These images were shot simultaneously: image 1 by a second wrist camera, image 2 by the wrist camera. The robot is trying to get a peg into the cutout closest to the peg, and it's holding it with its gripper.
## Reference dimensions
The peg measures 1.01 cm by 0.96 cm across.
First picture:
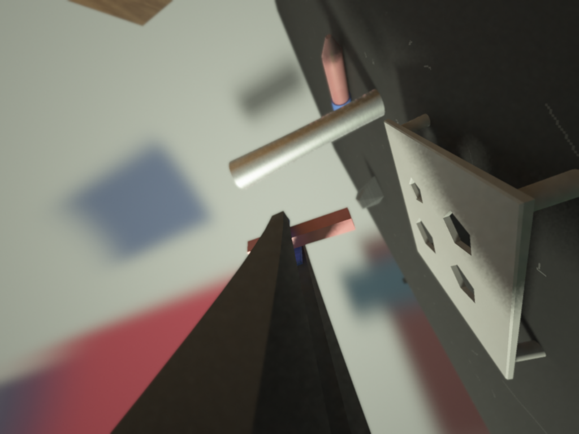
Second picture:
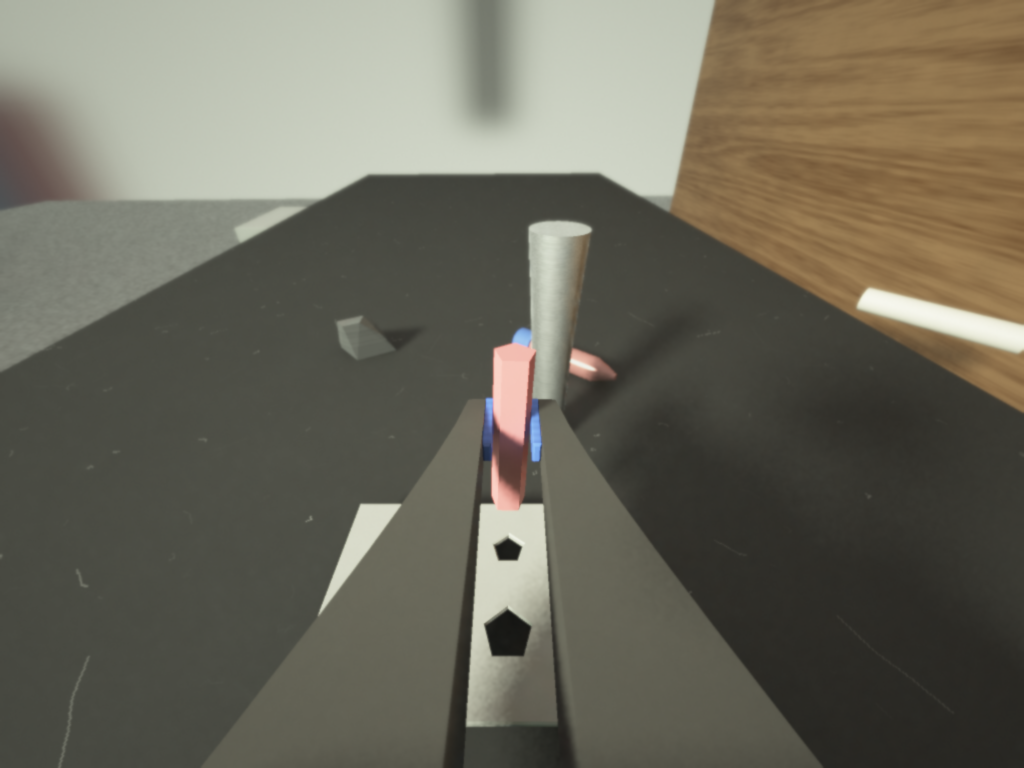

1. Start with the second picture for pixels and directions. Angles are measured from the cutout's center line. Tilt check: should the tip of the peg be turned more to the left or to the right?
right
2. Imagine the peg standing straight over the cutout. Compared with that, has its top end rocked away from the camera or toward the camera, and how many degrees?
Away from the camera, 3.0 degrees.
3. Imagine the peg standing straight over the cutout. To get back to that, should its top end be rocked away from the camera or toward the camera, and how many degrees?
Toward the camera, 3.0 degrees.
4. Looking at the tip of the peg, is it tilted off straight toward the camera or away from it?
Toward
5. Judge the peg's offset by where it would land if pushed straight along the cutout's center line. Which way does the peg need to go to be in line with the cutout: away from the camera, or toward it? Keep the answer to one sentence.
It needs to go away from the camera.
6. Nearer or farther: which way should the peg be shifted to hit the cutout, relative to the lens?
Farther
